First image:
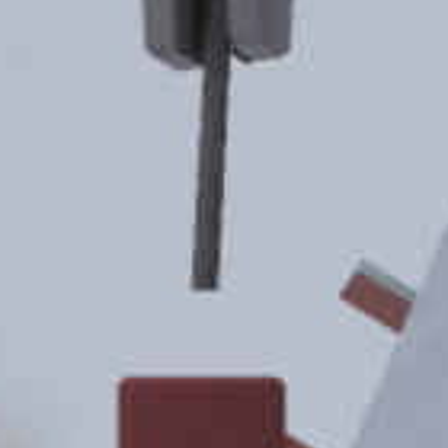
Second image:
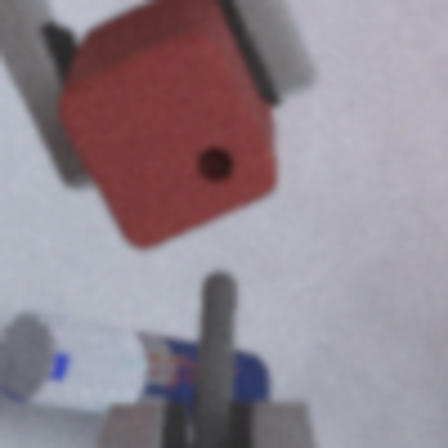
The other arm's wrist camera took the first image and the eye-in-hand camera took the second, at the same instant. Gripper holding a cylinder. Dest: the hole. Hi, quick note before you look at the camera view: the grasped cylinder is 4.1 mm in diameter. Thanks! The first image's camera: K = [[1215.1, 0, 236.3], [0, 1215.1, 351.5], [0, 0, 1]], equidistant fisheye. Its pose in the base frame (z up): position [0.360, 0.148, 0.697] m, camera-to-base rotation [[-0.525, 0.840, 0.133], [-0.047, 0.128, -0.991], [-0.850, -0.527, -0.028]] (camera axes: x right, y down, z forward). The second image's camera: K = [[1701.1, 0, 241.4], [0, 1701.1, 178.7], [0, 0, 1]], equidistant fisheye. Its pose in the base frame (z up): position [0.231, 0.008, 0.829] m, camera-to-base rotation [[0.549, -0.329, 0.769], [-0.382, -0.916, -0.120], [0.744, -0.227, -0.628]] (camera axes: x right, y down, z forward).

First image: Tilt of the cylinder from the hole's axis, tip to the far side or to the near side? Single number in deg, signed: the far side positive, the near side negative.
-3
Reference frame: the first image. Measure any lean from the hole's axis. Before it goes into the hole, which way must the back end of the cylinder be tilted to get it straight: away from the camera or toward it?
The back end must be tilted 3° toward the camera.
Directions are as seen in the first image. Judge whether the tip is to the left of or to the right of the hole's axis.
Right
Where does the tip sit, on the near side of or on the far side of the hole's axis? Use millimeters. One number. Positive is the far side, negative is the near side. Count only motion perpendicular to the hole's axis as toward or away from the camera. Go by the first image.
10
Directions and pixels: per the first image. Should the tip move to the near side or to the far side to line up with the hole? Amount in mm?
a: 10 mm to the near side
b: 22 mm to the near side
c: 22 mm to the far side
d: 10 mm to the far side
a
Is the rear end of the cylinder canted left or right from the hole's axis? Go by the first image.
Right
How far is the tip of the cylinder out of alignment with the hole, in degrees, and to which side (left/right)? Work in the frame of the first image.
3 degrees, left
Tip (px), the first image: [204, 289]
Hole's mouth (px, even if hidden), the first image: [174, 379]
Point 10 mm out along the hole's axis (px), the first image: [174, 306]
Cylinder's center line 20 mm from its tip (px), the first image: [211, 155]
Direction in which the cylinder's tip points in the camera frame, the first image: [-0.05, 0.99, -0.11]
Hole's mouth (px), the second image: [214, 165]
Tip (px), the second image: [219, 286]
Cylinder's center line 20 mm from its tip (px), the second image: [214, 370]
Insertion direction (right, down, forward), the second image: [0.00, -0.32, 0.95]
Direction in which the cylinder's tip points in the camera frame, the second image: [0.02, -0.39, 0.92]
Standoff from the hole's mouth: 13 mm
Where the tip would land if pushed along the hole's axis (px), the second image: [221, 246]
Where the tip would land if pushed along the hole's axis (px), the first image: [204, 381]
